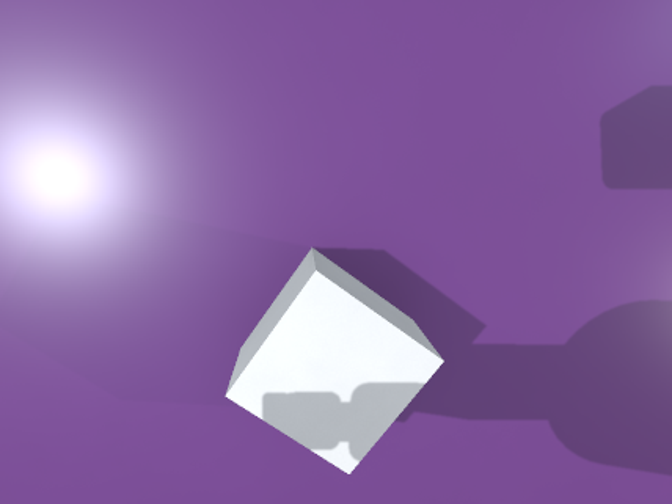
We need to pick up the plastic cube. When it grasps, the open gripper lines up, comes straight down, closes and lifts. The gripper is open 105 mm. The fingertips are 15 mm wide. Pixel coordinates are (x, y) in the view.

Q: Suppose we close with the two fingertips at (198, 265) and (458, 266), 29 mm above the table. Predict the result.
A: It slips out as the fingers close.
